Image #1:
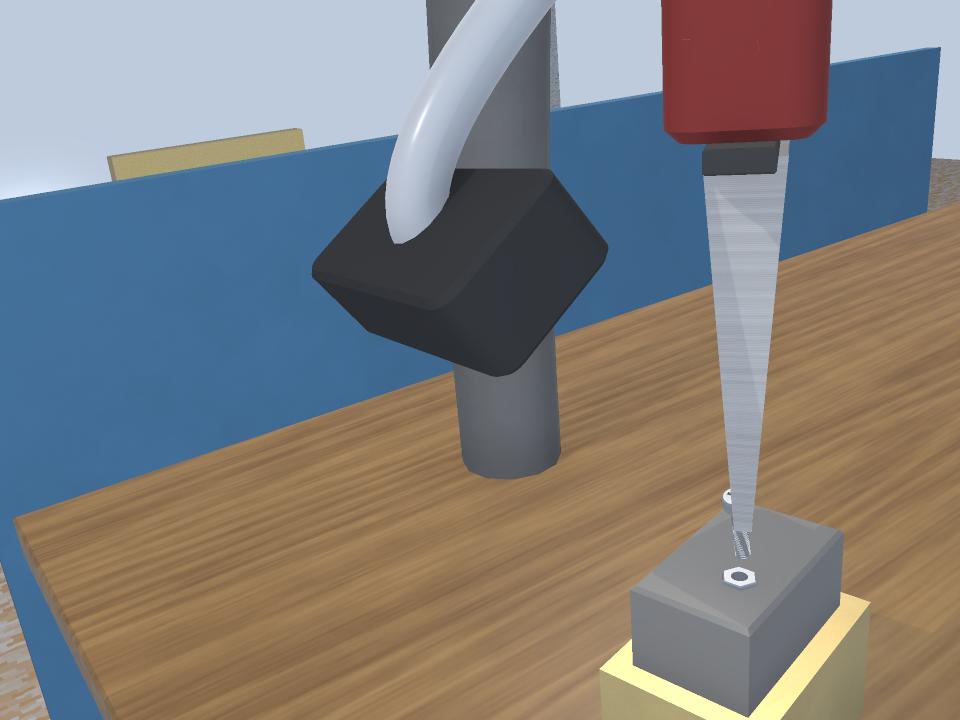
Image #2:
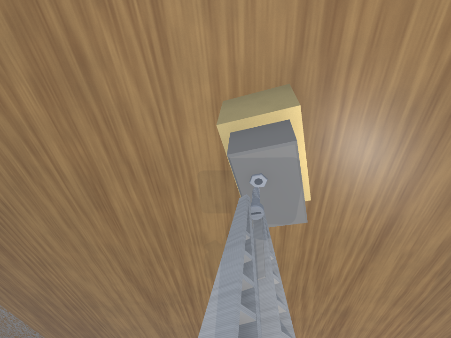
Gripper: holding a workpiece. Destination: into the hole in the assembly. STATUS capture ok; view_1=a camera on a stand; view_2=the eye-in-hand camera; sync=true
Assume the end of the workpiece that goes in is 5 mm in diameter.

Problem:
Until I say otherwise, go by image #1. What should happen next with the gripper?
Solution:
Swing the workpiece's back end 5.1 degrees right and 10.9 degrees to the far side, pivoting on its tip. Move the workpiece 1.1 mm left and 1.1 mm to the far side. Then push it straight in.

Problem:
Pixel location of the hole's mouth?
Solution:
(739, 576)

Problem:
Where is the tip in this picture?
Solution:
(743, 555)

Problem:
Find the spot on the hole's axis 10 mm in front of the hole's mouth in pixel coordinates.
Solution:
(739, 550)

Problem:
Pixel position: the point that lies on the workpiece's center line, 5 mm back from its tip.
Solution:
(741, 543)

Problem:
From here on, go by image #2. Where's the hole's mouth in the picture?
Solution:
(258, 181)

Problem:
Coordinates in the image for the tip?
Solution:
(256, 190)

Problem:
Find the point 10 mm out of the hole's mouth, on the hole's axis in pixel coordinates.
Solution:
(258, 191)

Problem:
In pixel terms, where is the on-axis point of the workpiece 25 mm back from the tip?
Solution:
(255, 213)

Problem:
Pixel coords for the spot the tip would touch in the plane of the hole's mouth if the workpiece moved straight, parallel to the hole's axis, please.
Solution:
(256, 181)

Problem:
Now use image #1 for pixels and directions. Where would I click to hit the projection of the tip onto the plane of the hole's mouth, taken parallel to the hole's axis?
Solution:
(742, 578)
